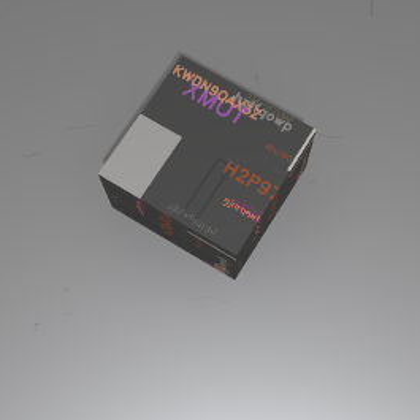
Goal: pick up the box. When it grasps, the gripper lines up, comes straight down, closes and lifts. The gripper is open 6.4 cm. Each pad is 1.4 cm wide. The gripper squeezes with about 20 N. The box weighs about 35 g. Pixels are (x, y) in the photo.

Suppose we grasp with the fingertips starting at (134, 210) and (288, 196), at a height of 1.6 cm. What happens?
A finger hits the box on the way in.
